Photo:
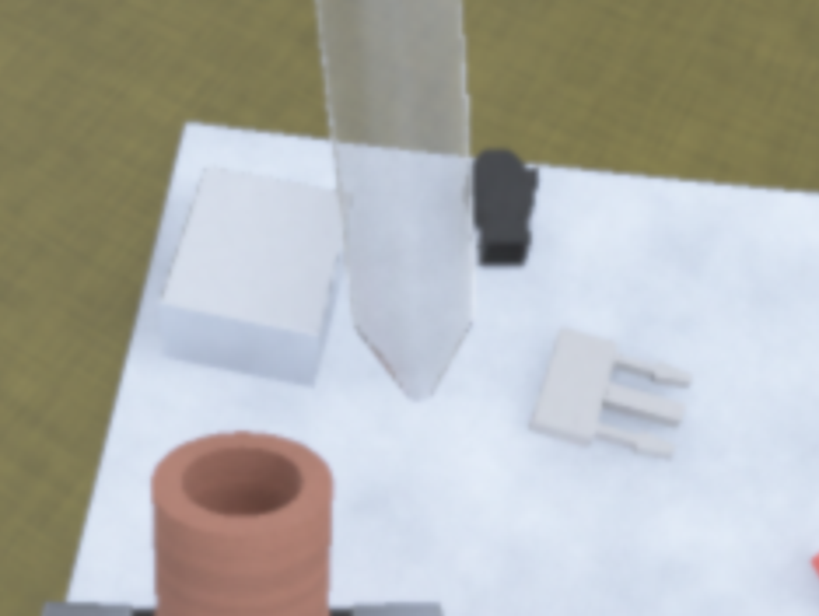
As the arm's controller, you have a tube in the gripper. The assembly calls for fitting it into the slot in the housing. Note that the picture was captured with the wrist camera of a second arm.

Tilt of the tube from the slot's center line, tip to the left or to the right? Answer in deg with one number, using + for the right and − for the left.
6
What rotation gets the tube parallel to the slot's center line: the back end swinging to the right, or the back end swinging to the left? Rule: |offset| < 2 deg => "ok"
right
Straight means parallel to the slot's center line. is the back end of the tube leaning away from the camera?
no
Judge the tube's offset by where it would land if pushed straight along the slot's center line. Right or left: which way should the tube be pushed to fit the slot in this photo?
It should be pushed to the left.
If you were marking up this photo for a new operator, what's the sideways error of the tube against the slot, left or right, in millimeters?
Right, 14.0 mm
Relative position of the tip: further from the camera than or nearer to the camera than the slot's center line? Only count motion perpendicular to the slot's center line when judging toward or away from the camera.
nearer
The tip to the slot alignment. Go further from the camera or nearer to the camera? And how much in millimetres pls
2.8 mm further
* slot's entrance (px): (242, 480)
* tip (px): (419, 391)
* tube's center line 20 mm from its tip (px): (404, 187)
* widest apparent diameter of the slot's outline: 122 px
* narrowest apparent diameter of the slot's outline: 69 px
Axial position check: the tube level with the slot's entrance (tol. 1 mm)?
no
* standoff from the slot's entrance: 11.1 mm
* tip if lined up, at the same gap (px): (242, 368)
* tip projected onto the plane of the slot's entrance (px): (412, 505)
